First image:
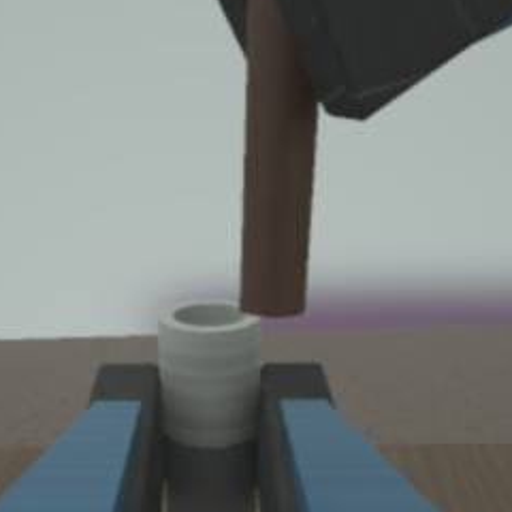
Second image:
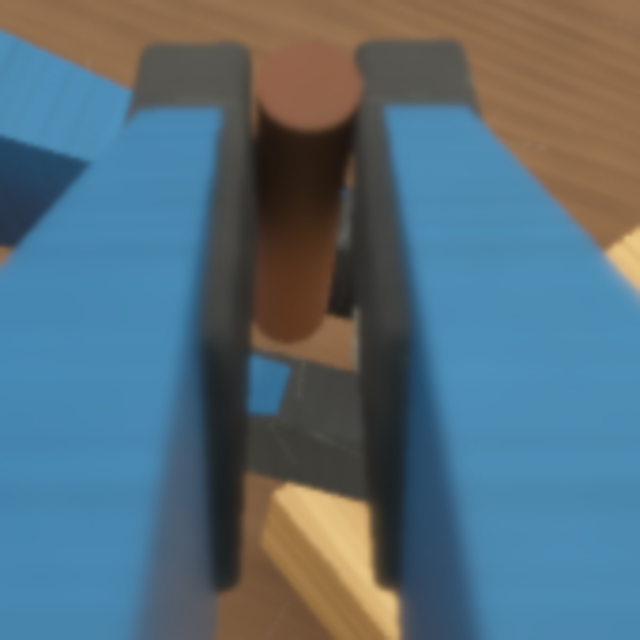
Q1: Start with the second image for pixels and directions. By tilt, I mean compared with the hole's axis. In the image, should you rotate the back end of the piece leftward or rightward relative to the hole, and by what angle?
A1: Leftward, 3°
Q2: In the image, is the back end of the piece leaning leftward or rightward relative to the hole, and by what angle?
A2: Rightward, 3°
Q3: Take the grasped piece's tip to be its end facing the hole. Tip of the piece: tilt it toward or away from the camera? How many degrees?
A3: Toward, 2°
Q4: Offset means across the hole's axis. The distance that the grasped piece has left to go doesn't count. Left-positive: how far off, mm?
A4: 14.0 mm
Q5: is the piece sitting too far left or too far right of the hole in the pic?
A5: too far left
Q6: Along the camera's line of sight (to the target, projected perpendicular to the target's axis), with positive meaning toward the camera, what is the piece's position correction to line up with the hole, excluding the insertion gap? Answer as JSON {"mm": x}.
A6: {"mm": -4.7}
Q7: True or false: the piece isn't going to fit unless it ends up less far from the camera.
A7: False
